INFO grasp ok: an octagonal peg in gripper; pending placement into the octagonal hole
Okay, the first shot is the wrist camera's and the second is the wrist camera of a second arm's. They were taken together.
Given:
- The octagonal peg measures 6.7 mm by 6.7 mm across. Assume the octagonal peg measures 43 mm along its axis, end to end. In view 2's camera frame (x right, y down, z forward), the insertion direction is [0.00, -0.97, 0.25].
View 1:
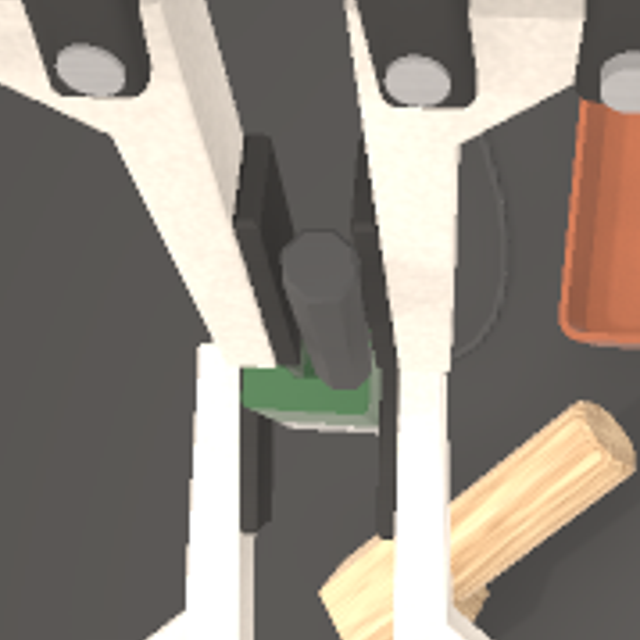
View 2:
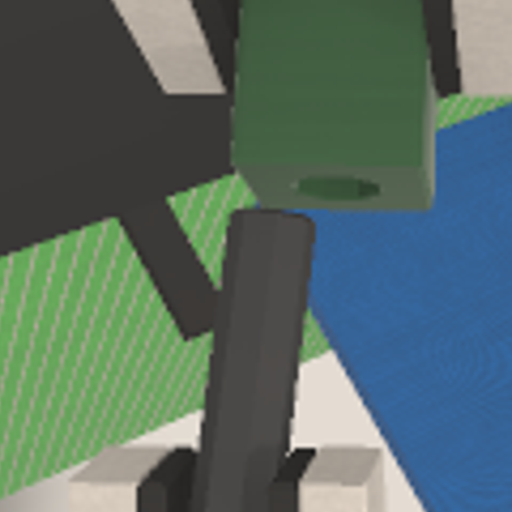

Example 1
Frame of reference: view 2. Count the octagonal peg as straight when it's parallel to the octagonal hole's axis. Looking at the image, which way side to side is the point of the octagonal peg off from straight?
Right
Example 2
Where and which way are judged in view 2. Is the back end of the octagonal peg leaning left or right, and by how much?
Left, 4.0°
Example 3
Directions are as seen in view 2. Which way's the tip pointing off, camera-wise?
Toward the camera.
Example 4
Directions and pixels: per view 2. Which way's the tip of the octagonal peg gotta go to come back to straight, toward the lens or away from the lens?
Away
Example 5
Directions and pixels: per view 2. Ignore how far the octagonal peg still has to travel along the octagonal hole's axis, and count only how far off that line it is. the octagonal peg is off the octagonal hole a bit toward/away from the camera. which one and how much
toward, 1 mm
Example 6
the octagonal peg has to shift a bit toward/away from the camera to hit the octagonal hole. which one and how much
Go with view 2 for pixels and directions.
away, 1 mm
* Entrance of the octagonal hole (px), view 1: [308, 348]
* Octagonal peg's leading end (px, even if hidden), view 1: [344, 363]
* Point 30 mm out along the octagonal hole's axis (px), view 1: [258, 305]
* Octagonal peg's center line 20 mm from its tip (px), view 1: [334, 324]
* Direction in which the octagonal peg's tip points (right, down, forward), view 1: [-0.11, 0.10, 0.99]
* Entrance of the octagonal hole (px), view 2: [336, 188]
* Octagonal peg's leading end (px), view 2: [273, 214]
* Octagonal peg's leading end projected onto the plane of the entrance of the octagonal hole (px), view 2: [275, 182]
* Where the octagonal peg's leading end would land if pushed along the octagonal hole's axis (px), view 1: [347, 366]
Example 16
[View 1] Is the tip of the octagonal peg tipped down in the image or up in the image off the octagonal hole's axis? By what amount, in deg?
4.2° down
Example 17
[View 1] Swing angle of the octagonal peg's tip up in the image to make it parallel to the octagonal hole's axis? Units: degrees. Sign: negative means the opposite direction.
4.2
